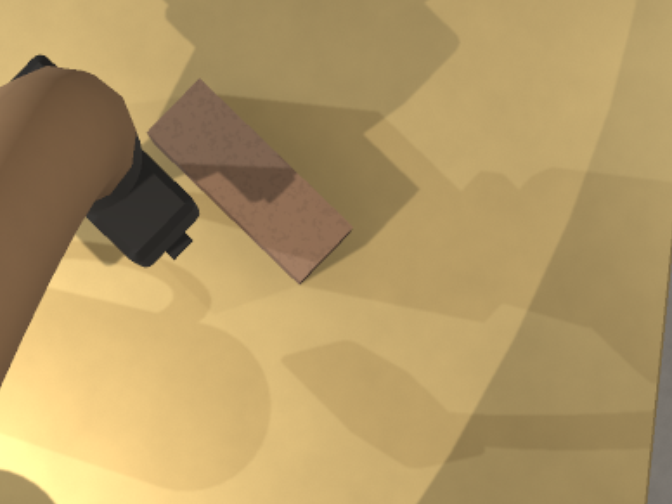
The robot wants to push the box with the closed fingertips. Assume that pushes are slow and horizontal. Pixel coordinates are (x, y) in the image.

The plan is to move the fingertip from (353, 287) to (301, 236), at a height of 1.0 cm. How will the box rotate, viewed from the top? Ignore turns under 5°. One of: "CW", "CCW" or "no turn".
no turn
